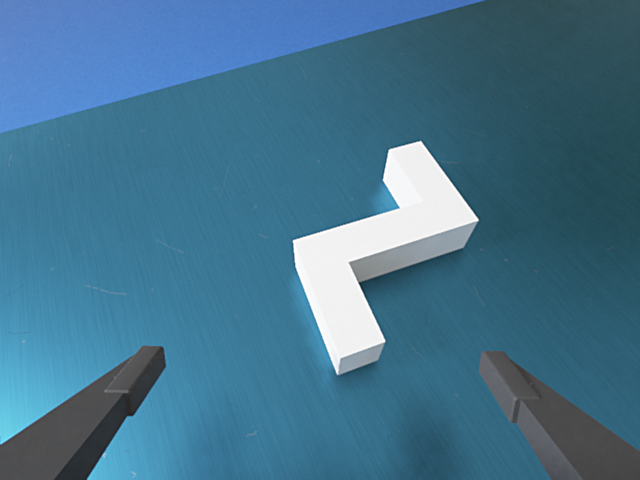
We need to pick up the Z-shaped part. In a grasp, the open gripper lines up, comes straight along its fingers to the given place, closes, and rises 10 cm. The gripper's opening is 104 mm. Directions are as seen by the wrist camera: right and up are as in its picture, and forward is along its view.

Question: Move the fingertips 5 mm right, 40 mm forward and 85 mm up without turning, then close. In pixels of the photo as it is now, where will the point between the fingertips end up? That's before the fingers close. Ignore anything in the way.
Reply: [334, 134]

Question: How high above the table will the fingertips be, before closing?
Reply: 64 mm

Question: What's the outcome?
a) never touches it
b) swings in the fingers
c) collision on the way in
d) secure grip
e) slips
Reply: a

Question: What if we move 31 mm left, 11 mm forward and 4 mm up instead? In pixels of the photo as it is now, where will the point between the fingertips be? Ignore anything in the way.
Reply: [236, 337]
